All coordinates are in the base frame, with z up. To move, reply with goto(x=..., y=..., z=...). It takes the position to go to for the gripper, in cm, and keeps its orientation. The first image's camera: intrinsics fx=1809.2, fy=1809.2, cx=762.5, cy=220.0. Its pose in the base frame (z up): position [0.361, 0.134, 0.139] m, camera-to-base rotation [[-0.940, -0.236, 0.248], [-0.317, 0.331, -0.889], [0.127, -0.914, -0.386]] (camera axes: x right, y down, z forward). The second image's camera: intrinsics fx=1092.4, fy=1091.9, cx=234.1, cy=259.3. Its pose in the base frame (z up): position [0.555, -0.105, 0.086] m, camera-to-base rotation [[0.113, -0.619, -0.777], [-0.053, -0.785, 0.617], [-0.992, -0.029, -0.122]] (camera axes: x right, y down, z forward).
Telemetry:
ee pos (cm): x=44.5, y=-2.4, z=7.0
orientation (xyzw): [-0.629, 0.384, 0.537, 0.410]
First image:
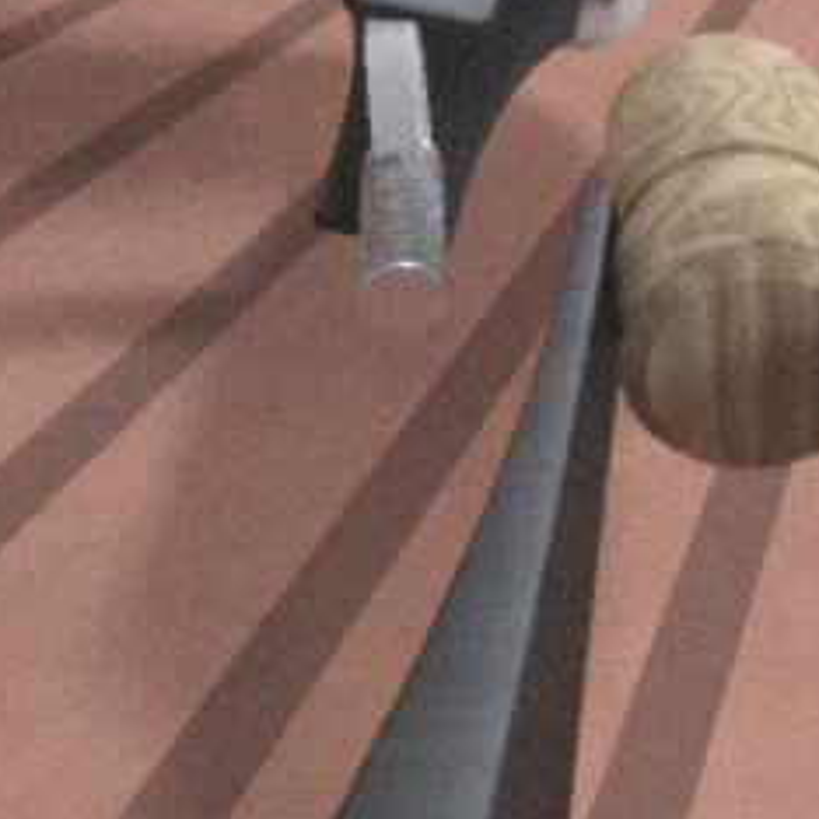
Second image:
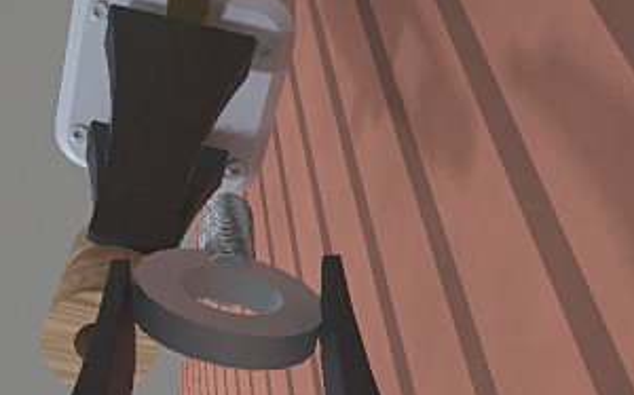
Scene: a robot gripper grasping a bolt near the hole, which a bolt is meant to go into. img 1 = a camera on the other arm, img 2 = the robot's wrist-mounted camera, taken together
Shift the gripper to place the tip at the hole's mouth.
goto(x=42.0, y=-3.2, z=8.9)
